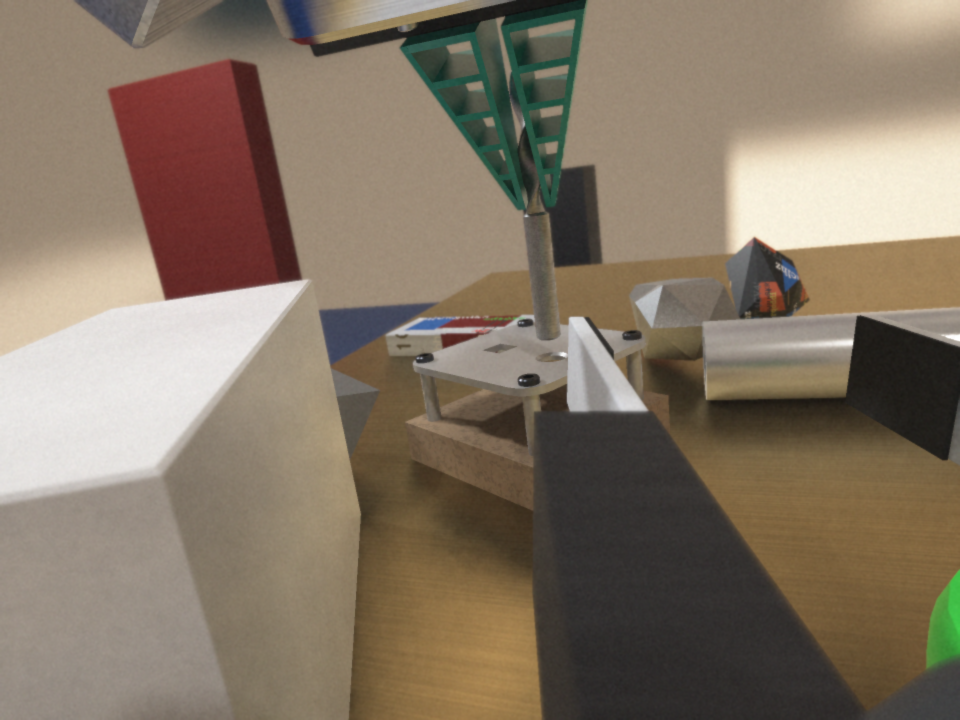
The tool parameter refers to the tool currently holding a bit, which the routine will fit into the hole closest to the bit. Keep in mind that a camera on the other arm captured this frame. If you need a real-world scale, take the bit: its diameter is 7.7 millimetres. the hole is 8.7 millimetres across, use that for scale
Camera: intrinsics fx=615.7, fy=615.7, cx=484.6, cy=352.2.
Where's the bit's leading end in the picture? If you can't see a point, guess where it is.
x=548, y=337
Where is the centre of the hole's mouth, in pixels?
x=551, y=357
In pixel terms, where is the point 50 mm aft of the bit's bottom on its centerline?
x=531, y=173
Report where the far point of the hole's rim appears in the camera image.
x=551, y=353
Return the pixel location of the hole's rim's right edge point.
x=565, y=355
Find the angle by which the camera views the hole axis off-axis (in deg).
73°
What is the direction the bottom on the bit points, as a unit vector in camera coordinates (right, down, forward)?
[0.13, 0.95, 0.27]
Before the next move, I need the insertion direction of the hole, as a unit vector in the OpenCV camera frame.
[0.13, 0.95, 0.27]
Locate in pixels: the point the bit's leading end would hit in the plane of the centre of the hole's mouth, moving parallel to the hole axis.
x=550, y=357
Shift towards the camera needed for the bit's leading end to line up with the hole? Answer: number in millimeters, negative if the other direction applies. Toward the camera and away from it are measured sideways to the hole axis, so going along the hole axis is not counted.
+0.1
